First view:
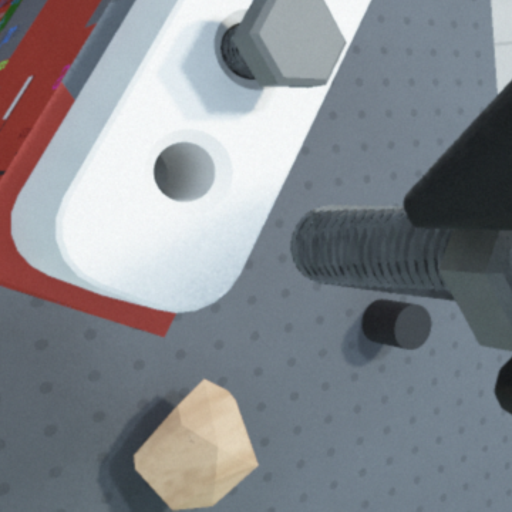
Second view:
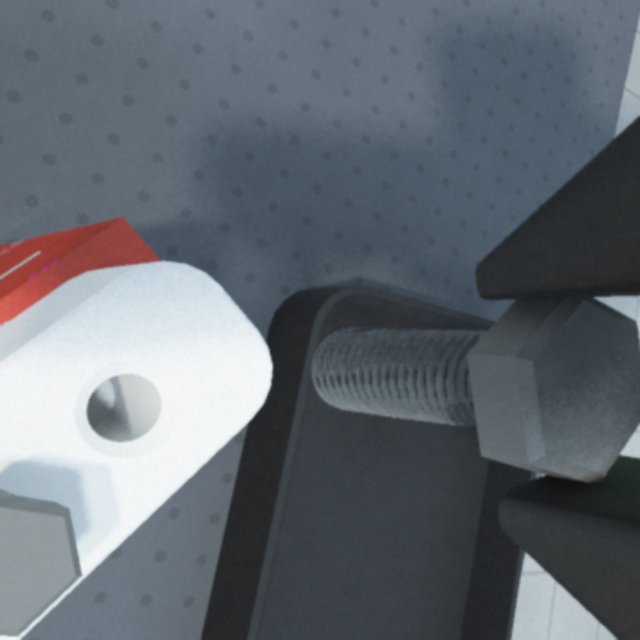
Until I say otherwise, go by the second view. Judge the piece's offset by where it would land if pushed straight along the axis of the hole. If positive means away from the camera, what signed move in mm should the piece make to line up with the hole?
-4.5 mm
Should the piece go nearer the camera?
Yes
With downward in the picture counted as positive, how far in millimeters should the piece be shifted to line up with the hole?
+7.1 mm
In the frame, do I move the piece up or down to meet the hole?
down
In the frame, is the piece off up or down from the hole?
up
